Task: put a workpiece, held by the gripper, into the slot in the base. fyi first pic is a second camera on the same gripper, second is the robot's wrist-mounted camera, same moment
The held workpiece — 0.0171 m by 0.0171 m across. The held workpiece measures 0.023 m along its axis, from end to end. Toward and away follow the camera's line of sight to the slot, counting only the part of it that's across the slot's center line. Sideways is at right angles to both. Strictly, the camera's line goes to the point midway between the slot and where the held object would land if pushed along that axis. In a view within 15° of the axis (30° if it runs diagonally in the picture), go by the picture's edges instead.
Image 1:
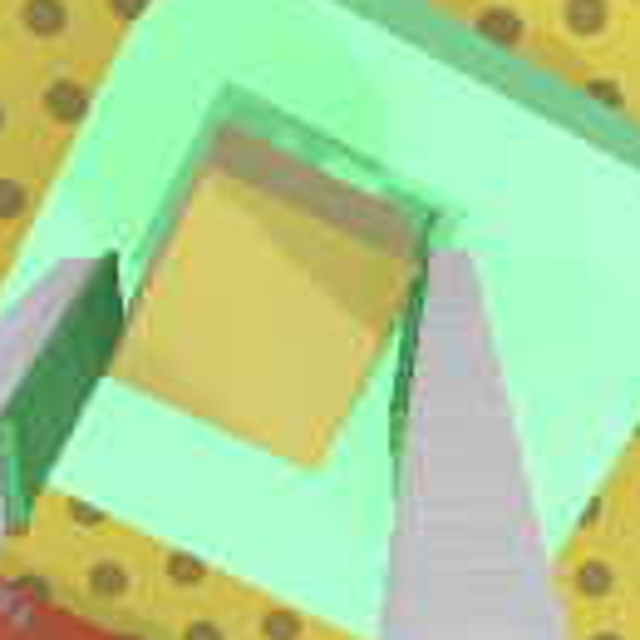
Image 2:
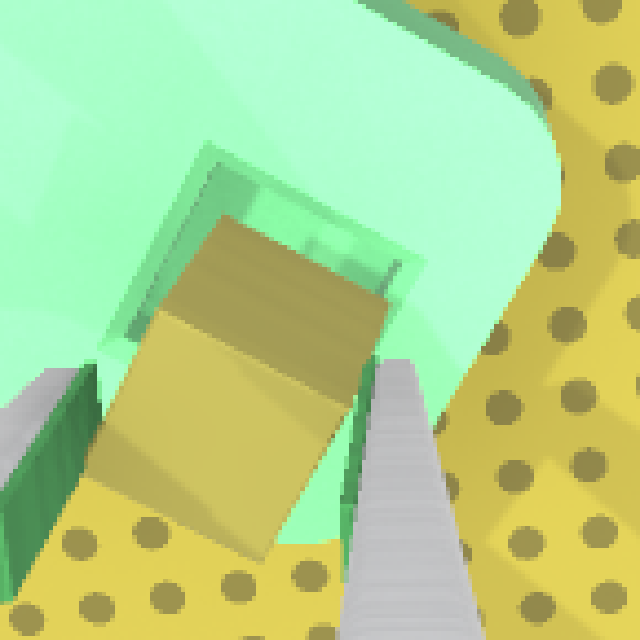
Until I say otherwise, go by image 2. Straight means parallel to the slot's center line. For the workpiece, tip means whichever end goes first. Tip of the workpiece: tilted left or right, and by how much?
Right by 4°

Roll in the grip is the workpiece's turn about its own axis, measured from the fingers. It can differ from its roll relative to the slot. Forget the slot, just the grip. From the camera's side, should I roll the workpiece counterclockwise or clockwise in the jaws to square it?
counterclockwise

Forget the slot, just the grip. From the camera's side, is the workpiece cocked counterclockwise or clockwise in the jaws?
clockwise

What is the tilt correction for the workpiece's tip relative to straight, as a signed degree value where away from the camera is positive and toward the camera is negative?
+8°

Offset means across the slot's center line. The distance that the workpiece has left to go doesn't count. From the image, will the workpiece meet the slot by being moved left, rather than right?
Yes

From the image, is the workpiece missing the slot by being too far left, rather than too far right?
No

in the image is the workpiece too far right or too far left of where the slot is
too far right

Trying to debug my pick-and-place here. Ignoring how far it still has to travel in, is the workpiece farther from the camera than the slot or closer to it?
Farther
